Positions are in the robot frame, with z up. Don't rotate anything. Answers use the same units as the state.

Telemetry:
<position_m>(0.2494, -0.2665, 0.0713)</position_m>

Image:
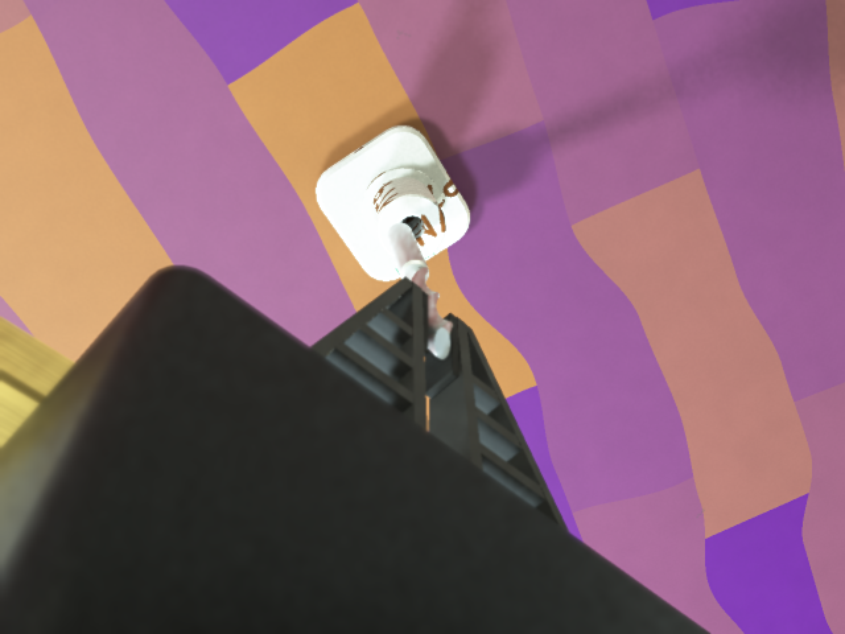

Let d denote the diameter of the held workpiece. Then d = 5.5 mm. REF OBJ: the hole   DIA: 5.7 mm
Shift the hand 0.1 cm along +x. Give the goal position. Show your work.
Now at (0.2494, -0.2665, 0.0713)
Move by (0.0010, 0.0000, 0.0000)
x: 0.2494 + 0.0010 = 0.2504
y: -0.2665 + 0.0000 = -0.2665
z: 0.0713 + 0.0000 = 0.0713
Answer: (0.2504, -0.2665, 0.0713)
